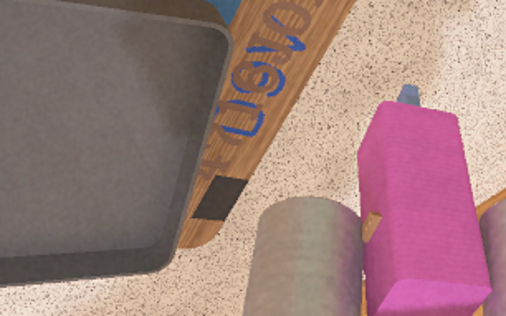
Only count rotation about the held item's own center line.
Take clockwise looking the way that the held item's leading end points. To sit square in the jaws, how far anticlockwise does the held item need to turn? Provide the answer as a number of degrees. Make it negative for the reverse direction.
21.6

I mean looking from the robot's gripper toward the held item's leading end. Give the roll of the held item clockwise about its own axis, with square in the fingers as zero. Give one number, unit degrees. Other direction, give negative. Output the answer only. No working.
21.6

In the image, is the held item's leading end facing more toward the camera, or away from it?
away
